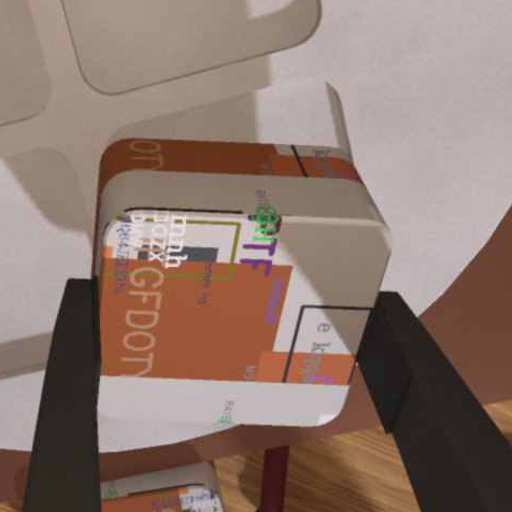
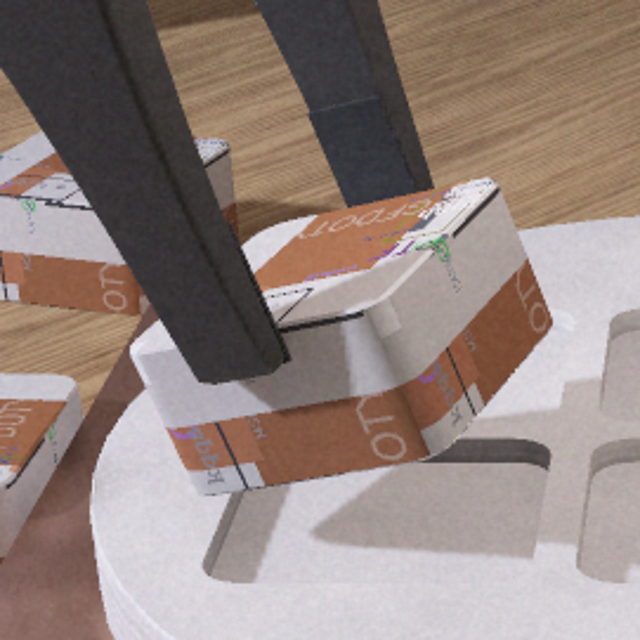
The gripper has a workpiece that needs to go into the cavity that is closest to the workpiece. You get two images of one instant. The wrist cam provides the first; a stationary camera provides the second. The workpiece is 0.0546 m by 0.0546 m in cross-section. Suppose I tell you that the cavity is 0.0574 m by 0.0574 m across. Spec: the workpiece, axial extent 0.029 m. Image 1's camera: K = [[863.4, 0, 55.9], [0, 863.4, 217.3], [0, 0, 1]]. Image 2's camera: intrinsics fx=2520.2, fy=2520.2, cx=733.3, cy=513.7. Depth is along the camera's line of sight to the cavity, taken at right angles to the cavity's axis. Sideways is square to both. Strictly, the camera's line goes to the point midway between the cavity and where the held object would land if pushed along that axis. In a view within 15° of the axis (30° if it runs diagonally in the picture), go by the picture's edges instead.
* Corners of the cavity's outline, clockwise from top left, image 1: (96, 132), (334, 69), (380, 294), (154, 345)
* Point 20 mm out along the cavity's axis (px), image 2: (375, 406)
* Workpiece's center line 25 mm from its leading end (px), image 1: (228, 316)
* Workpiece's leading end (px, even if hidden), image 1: (212, 245)

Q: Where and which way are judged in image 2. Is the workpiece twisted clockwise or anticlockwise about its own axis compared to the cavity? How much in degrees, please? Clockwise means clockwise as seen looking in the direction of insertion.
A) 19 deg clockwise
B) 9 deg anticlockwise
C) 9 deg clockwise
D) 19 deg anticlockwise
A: A

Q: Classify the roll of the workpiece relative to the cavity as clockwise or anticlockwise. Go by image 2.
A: Clockwise
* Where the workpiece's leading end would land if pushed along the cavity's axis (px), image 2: (384, 485)
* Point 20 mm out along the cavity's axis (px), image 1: (250, 237)
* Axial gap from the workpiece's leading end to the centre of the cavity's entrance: 16.0 mm
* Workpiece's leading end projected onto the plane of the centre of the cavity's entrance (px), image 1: (206, 226)
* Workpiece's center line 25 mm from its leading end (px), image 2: (324, 283)

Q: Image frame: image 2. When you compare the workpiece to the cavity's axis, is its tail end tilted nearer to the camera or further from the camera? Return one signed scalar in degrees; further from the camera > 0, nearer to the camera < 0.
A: +4
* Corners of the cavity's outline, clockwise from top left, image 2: (254, 438), (554, 438), (529, 583), (193, 583)
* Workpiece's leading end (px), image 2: (378, 406)

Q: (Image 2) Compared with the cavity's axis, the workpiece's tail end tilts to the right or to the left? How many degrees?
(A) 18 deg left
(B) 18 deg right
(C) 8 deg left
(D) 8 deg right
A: A

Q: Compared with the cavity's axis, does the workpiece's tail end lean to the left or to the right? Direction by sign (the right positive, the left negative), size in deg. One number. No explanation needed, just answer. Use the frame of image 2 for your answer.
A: -18
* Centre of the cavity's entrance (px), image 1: (240, 214)
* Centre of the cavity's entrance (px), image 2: (383, 506)
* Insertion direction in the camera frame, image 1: [0.09, -0.26, 0.96]

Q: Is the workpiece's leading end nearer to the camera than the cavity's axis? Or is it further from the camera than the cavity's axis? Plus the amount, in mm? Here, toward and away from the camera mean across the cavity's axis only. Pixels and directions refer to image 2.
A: Further, 8.7 mm

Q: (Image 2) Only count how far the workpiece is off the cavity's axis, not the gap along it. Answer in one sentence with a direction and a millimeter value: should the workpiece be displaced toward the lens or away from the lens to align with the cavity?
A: It should be displaced 8.7 mm toward the lens.

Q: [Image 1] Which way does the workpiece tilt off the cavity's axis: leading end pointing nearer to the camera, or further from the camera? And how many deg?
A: Nearer, 18 deg

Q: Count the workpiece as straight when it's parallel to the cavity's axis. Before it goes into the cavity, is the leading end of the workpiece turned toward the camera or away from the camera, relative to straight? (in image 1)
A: toward

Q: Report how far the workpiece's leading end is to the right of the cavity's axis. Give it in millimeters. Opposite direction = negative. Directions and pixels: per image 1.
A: -8.7
